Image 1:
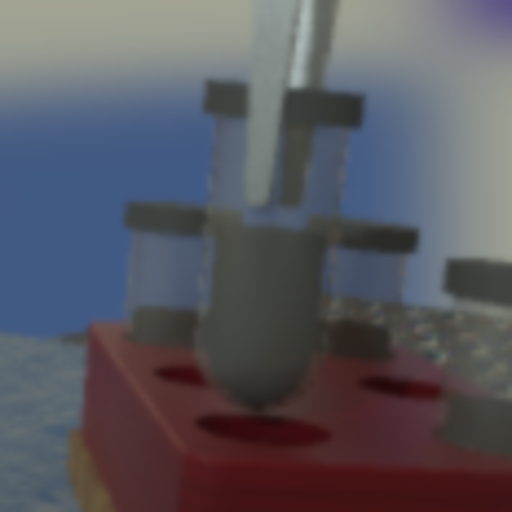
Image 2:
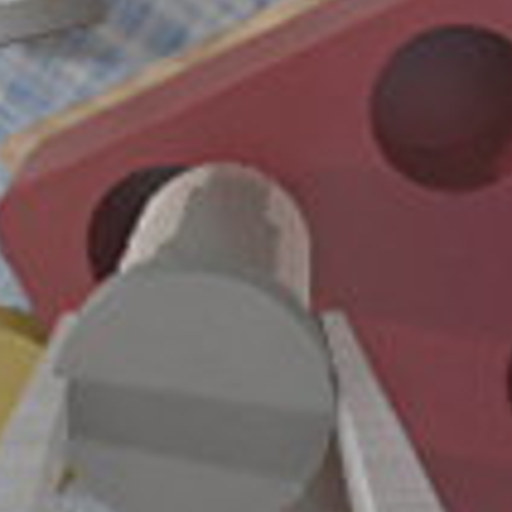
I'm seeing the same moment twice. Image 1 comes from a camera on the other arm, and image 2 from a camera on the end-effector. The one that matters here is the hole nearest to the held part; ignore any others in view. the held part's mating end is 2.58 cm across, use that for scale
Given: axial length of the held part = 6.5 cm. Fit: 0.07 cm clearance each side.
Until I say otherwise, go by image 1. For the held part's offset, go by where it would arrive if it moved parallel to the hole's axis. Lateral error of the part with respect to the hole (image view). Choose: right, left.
Left

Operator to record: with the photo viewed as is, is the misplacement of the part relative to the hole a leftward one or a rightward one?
Leftward

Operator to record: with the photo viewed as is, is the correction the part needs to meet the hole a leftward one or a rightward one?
Rightward

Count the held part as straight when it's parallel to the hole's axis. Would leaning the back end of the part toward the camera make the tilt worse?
Yes

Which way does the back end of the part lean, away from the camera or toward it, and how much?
Toward the camera, 2 degrees.

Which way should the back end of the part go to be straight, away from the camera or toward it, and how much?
Away from the camera, 2 degrees.

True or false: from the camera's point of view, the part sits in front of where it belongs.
False

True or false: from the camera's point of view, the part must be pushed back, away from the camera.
False

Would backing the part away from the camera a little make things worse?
Yes
